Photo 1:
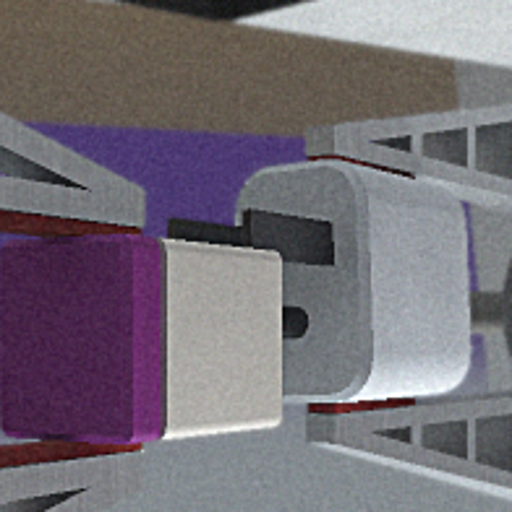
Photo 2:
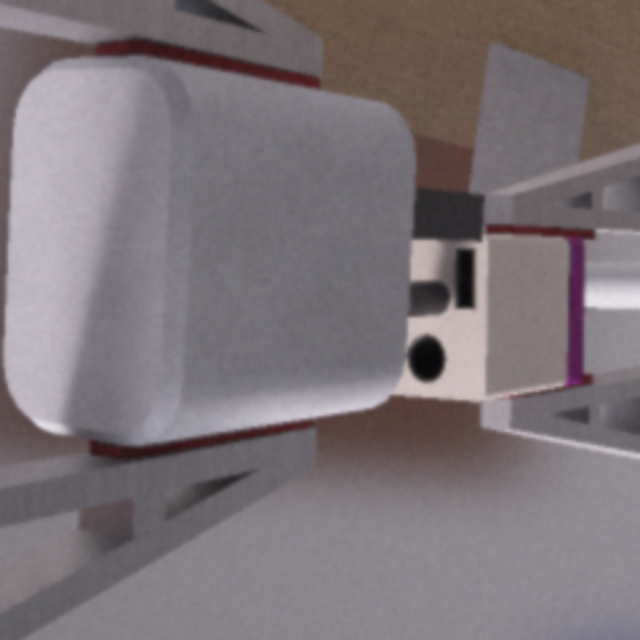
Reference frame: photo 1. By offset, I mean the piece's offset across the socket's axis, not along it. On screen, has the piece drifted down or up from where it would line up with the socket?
Up
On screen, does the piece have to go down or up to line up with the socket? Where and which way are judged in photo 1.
Down
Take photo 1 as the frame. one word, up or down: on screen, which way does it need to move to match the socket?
down
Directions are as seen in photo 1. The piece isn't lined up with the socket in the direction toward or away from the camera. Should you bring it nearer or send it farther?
Nearer
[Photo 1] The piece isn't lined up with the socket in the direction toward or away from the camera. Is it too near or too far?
Too far
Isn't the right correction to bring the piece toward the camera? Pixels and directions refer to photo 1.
Yes
